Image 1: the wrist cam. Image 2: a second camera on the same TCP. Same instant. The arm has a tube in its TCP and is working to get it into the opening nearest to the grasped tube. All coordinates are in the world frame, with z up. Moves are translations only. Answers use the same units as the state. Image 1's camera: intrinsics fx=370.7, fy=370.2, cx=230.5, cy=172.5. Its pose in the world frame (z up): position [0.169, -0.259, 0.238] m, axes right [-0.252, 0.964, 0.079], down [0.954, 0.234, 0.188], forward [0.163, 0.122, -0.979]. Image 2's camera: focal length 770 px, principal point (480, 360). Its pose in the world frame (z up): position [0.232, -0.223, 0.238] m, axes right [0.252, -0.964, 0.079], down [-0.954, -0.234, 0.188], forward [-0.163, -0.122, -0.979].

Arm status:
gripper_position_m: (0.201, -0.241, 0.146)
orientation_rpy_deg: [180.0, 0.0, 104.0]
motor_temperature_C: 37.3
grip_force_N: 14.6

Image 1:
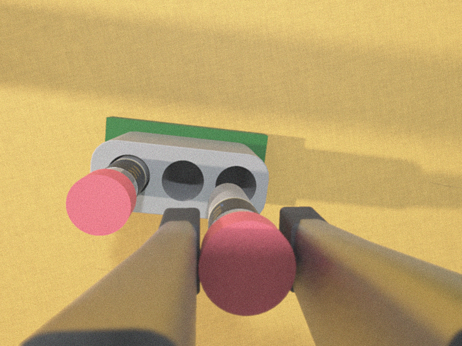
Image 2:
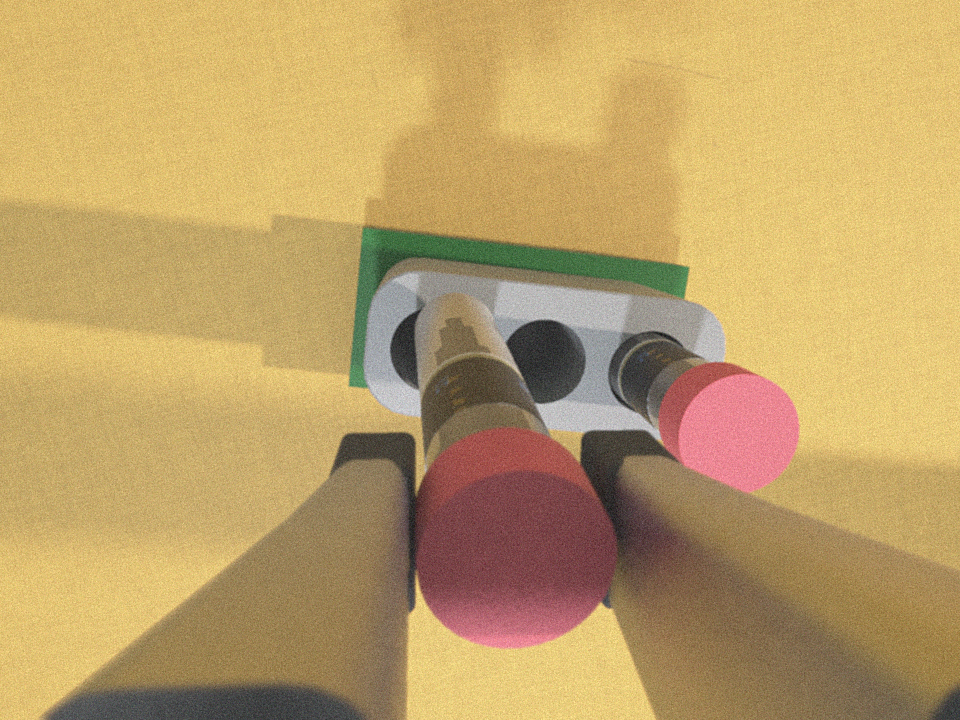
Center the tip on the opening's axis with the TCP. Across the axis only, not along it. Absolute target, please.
(0.195, -0.238, 0.146)
